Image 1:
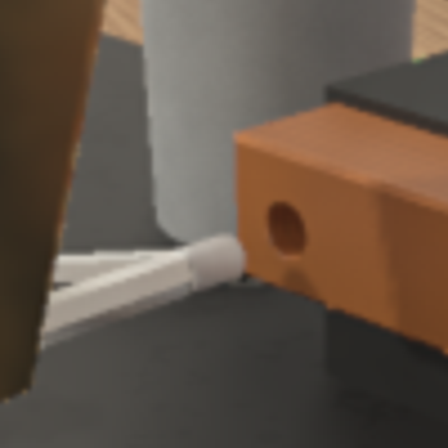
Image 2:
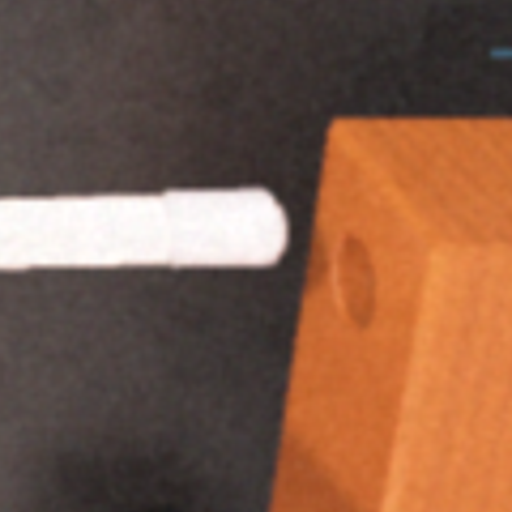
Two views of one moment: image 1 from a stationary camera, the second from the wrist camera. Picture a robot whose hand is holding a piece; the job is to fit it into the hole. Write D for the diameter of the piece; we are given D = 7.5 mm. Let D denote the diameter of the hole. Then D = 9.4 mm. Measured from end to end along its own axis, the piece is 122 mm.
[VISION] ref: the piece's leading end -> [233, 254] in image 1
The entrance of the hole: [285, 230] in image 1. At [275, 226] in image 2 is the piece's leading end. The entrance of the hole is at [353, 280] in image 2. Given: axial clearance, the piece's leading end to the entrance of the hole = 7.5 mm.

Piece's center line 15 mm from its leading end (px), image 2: [134, 229]
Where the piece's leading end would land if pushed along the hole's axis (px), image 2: [345, 226]
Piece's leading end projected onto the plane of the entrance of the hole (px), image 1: [267, 243]
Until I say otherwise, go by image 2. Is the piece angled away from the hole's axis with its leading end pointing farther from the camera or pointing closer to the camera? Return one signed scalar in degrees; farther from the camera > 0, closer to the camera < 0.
-1
